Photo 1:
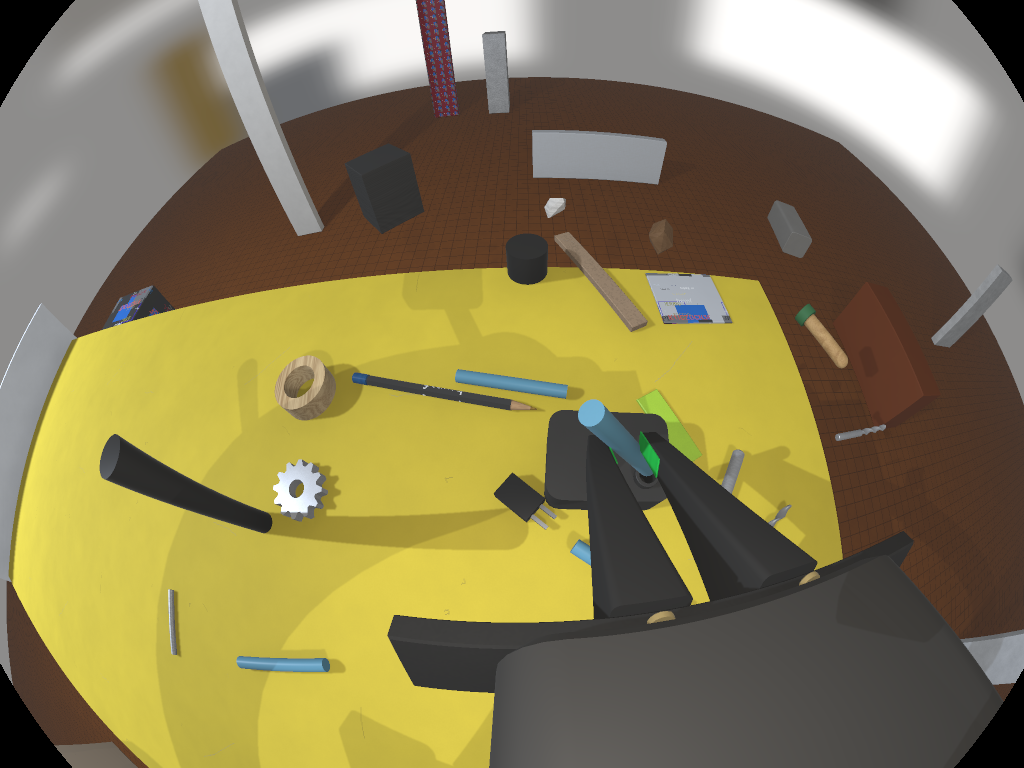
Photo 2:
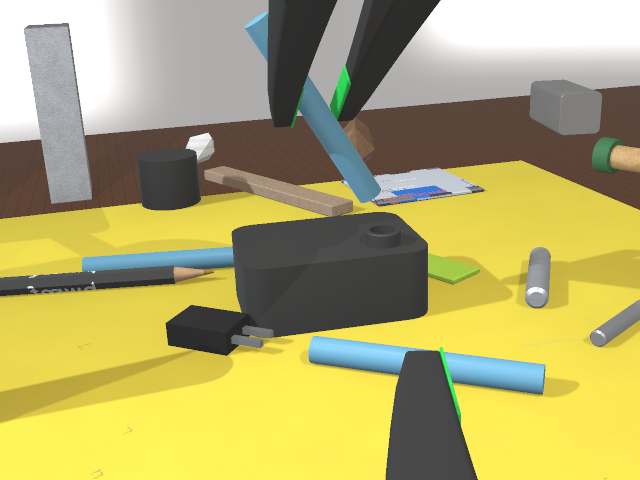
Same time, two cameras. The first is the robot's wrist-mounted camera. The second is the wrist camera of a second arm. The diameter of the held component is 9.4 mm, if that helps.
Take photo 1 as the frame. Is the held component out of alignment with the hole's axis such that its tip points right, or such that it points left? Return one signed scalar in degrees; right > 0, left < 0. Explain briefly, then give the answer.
Tip at (647, 467)
50 mm back along its center line: (616, 437)
If it were straight, that would be at (684, 428)
The difference has a component of 62.3 px left
At about 2.43 px/mm, that's 62.3 / 2.43 = 25.6 mm
Its rear end leans asin(25.6 / 50) = 31° that way, so its tip points right
Answer: +31
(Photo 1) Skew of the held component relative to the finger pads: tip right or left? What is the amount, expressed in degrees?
31° right
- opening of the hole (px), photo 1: (648, 474)
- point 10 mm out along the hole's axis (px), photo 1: (653, 468)
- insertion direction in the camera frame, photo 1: [0.04, 0.49, 0.87]
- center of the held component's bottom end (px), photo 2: (370, 194)
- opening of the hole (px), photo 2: (382, 229)
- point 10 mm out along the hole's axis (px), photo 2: (382, 204)
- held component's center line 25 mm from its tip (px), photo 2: (335, 141)
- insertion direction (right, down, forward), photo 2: [0.04, 0.94, 0.33]
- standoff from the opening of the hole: 14.3 mm
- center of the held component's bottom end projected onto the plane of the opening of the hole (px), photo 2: (371, 231)
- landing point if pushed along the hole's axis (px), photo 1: (639, 474)
